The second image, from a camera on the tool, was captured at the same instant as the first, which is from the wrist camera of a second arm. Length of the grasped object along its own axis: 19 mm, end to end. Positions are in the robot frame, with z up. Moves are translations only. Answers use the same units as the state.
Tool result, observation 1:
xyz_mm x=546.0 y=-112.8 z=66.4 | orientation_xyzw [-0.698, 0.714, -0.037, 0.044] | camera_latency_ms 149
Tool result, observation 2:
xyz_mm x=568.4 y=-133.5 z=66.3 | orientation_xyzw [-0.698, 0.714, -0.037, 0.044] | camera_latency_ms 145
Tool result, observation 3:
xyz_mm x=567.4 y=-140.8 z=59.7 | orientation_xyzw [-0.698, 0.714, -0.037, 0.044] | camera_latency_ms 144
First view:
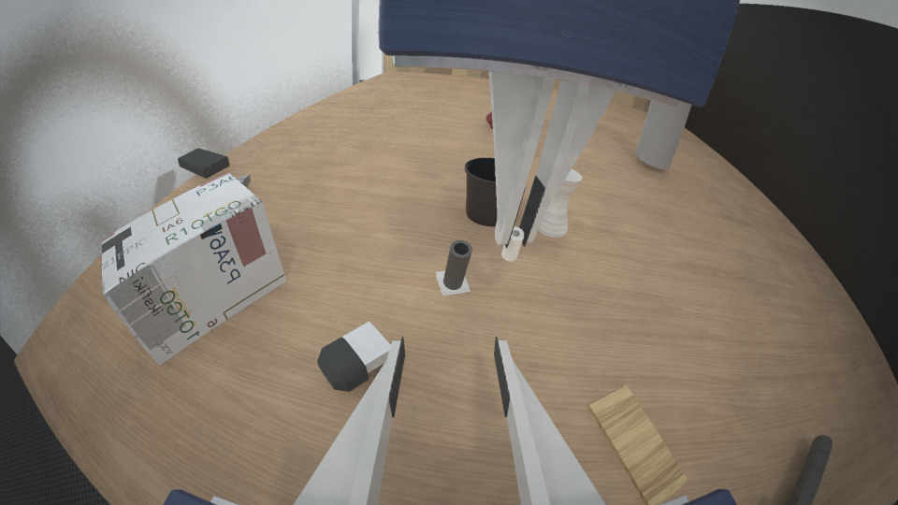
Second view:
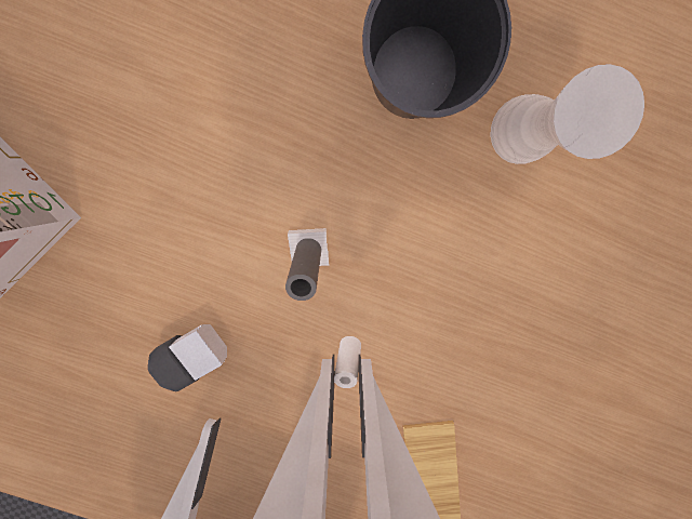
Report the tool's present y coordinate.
-140.8

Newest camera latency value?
144 ms

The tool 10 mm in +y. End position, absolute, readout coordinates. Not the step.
x=567.4 y=-130.8 z=59.7

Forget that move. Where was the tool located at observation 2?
x=568.4 y=-133.5 z=66.3
